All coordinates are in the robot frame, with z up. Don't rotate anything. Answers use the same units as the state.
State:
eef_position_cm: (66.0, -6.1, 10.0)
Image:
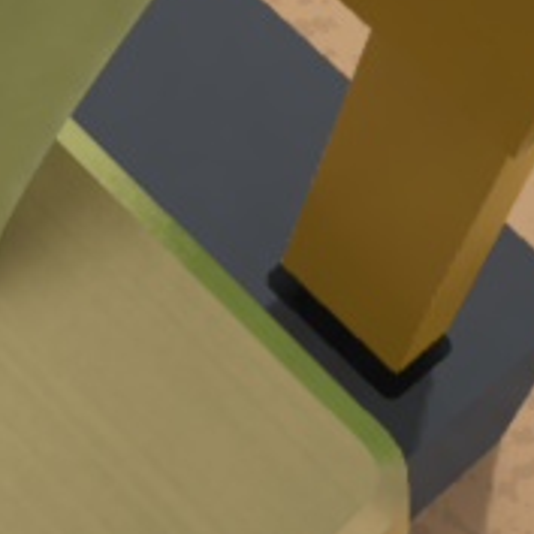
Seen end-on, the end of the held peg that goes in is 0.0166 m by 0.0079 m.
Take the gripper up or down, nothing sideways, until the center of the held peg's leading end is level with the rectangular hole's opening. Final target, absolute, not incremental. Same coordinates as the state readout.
(66.0, -6.1, 9.7)

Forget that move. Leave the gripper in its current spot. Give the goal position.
(66.0, -6.1, 10.0)
